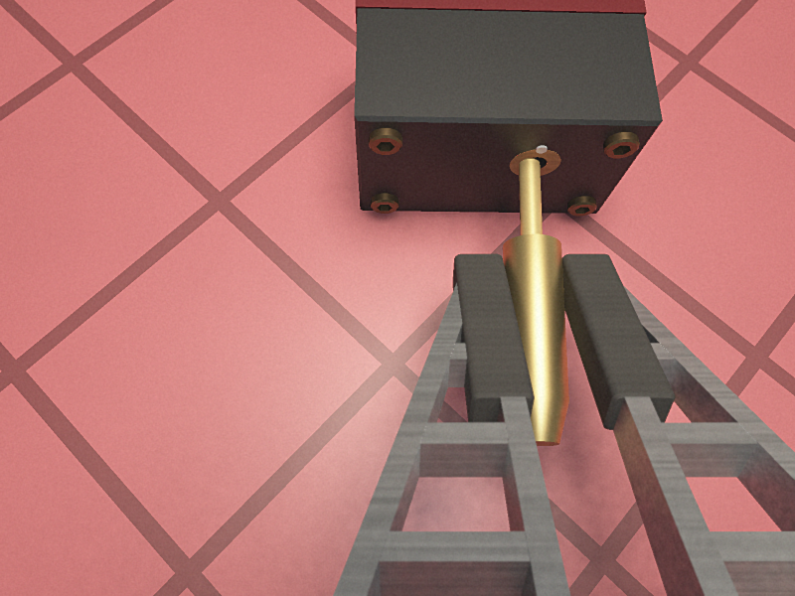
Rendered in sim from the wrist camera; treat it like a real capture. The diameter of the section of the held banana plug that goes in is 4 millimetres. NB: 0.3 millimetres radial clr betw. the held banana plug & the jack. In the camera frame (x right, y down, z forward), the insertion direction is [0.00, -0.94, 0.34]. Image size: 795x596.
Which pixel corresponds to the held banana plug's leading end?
[529, 161]
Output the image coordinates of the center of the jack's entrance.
[534, 163]
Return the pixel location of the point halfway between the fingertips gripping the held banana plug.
[529, 270]
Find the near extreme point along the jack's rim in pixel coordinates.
[534, 157]
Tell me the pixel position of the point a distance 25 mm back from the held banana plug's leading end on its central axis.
[532, 282]
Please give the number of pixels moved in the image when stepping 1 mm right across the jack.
5.3
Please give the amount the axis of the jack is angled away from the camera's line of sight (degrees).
59
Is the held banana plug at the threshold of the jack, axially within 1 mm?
Yes
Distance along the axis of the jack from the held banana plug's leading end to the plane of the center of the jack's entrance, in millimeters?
0 mm
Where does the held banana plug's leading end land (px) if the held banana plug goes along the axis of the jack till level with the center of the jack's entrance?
[529, 160]
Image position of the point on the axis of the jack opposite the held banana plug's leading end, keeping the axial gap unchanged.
[535, 164]
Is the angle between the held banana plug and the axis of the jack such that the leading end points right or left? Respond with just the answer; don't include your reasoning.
Right
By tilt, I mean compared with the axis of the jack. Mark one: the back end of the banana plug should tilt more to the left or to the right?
right
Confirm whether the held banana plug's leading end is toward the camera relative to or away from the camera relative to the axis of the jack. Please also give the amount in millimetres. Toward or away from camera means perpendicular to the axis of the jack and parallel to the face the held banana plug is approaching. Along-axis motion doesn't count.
1 mm toward
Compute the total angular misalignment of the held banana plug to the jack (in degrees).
3
